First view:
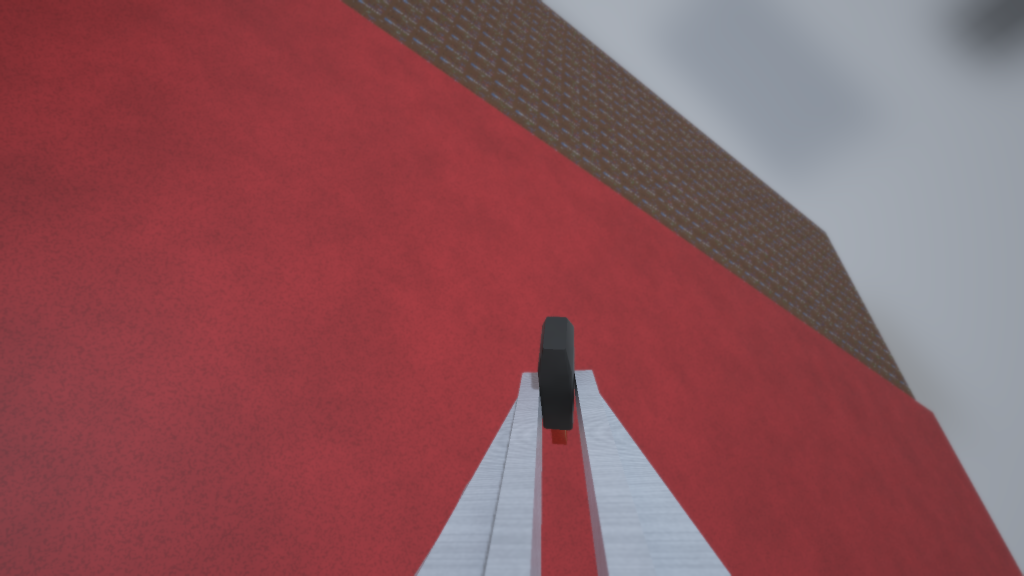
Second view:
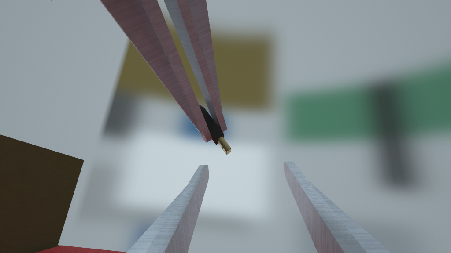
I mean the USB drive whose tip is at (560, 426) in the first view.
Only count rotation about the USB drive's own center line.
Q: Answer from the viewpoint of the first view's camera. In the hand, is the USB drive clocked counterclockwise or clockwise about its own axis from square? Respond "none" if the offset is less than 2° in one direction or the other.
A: clockwise
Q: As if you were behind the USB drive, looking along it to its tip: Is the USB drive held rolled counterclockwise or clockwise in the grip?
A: clockwise
